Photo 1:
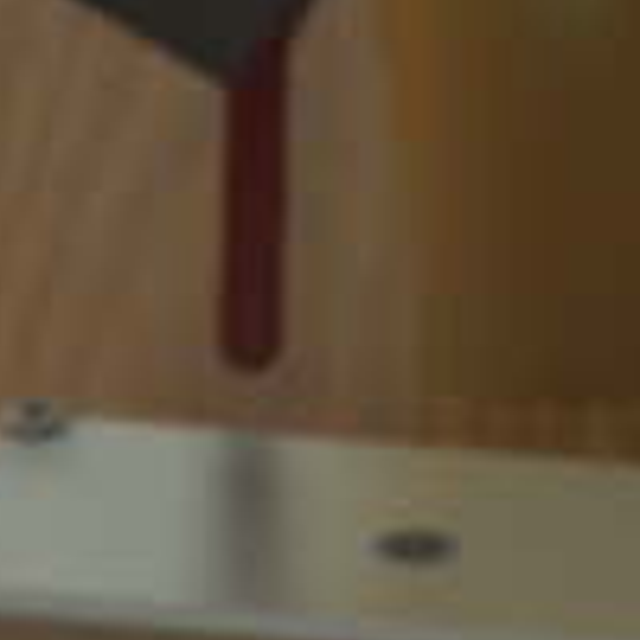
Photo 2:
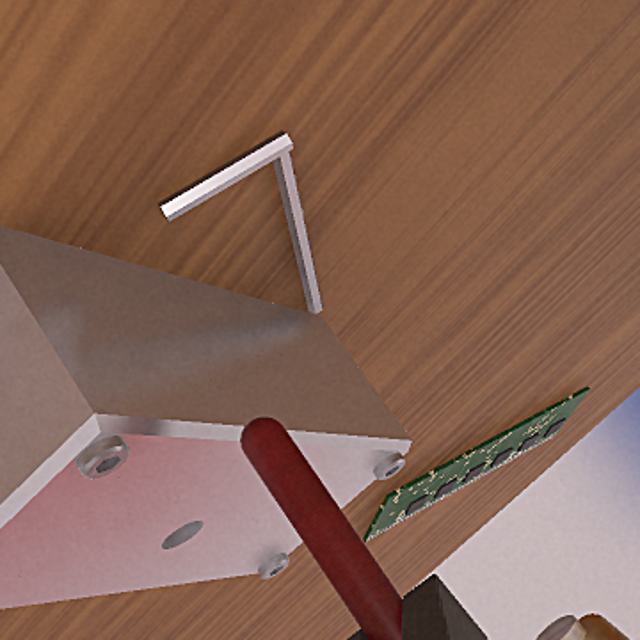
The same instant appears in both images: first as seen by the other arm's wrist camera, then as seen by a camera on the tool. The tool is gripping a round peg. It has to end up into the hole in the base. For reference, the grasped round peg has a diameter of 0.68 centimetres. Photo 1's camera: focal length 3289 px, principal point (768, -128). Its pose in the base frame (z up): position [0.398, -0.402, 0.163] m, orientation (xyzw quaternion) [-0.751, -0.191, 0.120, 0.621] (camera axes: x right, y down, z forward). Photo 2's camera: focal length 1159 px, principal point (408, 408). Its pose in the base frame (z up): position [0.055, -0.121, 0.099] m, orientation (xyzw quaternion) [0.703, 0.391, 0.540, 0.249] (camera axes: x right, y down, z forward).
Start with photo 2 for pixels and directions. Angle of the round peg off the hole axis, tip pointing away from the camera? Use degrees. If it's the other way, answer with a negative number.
0

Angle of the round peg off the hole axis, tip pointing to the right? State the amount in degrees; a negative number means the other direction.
0

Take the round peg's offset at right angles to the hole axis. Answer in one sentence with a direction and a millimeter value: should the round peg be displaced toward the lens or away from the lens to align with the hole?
It should be displaced 36.5 mm away from the lens.
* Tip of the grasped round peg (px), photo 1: (249, 372)
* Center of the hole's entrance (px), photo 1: (416, 547)
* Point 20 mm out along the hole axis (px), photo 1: (423, 347)
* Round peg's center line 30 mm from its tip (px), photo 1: (256, 97)
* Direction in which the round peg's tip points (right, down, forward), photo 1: [-0.06, 0.98, 0.20]
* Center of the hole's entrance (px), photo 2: (182, 534)
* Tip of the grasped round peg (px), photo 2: (251, 422)
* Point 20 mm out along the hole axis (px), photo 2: (243, 631)
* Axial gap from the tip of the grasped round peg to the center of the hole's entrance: 3.4 mm
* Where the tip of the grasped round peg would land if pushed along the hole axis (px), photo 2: (239, 403)
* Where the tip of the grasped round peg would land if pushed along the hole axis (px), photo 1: (248, 403)

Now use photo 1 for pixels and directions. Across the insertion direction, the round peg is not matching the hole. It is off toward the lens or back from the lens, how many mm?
Back from the lens, 37.2 mm.

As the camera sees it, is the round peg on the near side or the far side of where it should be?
the far side
